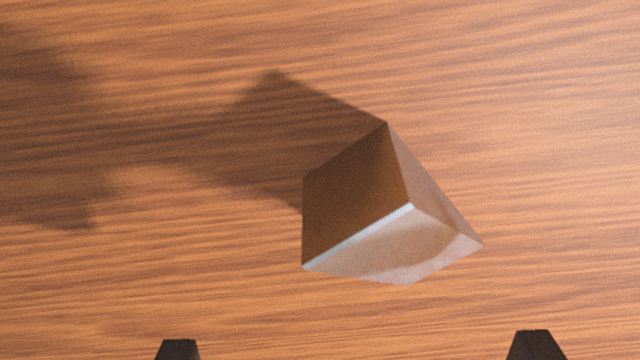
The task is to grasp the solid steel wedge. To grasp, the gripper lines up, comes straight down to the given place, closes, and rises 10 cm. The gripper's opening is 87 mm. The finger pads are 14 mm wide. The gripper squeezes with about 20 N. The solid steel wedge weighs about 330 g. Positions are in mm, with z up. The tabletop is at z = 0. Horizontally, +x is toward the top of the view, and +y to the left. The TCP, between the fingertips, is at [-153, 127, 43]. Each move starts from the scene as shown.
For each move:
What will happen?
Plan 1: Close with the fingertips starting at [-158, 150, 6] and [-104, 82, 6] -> It's held firmly, and lifts cleanly.
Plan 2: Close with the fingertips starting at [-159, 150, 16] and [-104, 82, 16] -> It's held firmly, and lifts cleanly.
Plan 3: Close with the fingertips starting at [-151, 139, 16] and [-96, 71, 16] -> It's held firmly, and lifts cleanly.
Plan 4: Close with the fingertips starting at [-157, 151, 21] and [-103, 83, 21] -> It's held firmly, and lifts cleanly.
